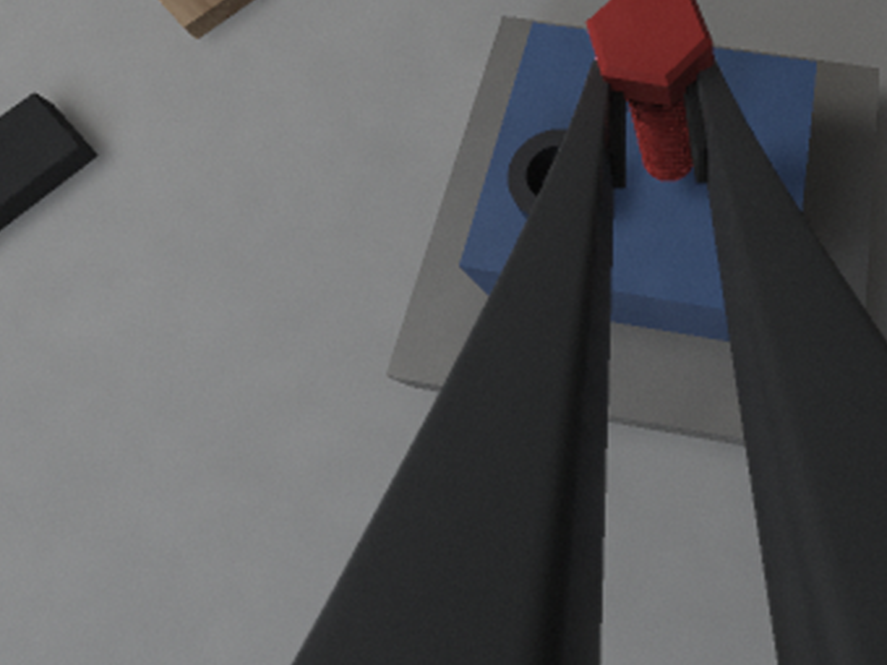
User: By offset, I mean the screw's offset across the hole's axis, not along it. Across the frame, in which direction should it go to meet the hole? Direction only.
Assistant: left

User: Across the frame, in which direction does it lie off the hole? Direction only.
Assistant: right

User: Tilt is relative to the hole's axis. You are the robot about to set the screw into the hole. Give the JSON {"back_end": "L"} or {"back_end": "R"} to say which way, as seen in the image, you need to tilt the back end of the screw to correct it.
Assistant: {"back_end": "R"}
